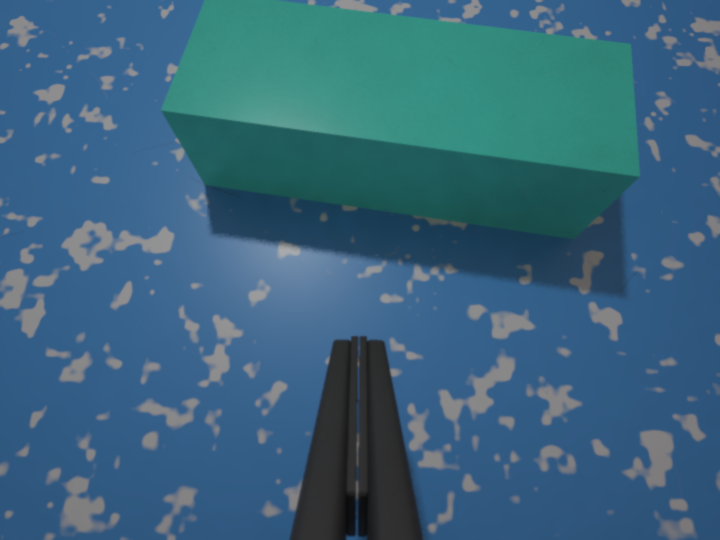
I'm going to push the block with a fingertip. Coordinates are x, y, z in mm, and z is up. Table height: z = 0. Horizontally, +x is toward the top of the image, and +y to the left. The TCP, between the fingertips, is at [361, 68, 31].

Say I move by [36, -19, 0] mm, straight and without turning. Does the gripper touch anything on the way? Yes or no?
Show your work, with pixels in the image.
Path of the gripper's tip: [358, 356] to [438, 209]
Height above the table: 31 mm to 31 mm
Nothing is in the way.
Answer: No

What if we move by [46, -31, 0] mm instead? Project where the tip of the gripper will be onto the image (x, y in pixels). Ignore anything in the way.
[482, 173]
